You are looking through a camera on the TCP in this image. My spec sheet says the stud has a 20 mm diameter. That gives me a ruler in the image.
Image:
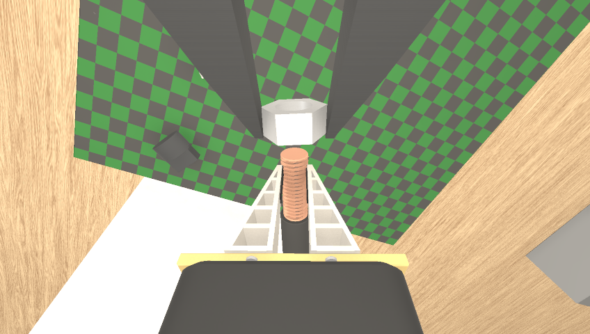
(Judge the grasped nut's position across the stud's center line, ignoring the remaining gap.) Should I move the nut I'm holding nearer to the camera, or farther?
I should move it farther.

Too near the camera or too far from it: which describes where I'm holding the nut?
Too near the camera.

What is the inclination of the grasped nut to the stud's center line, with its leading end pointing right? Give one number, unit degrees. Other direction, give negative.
+1

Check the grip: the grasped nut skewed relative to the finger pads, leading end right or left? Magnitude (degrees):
3 deg right

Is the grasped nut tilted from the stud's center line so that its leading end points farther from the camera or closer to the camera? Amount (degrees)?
3 deg closer

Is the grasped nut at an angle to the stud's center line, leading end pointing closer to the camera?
Yes

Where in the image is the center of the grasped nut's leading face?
(295, 134)

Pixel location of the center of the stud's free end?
(294, 153)

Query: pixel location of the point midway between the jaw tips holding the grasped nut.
(294, 131)

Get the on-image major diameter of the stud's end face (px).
26

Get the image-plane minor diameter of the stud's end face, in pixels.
12

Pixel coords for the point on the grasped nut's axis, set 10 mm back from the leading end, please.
(294, 117)

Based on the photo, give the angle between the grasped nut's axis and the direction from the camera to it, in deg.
70

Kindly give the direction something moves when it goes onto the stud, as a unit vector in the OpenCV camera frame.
[0.02, 0.86, 0.51]

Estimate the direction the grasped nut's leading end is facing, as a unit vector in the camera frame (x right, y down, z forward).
[0.04, 0.89, 0.46]

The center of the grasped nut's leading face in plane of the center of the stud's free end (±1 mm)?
No

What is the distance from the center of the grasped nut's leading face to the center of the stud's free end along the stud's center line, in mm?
21.9

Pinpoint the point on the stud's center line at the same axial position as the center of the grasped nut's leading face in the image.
(293, 123)

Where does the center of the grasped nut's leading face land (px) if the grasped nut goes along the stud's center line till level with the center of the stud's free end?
(295, 166)
